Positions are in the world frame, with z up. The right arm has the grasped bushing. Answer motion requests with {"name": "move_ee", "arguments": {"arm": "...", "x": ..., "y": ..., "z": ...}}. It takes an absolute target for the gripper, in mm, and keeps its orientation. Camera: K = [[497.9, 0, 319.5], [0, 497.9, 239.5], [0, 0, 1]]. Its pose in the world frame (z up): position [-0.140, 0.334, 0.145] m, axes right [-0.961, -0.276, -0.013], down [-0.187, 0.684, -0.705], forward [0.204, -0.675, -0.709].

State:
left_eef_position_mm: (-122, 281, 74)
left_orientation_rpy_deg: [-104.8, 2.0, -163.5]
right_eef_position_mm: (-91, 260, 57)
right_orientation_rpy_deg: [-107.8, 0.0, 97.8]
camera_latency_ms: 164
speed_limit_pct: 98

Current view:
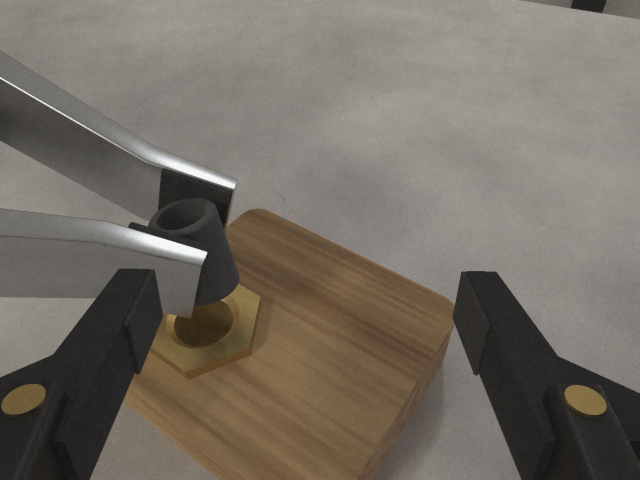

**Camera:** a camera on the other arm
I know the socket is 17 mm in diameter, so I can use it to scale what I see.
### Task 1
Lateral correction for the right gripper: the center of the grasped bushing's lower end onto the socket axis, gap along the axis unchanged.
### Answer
{"name": "move_ee", "arguments": {"arm": "right", "x": -86, "y": 261, "z": 57}}
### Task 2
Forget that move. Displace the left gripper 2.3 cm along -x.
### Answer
{"name": "move_ee", "arguments": {"arm": "left", "x": -145, "y": 281, "z": 74}}
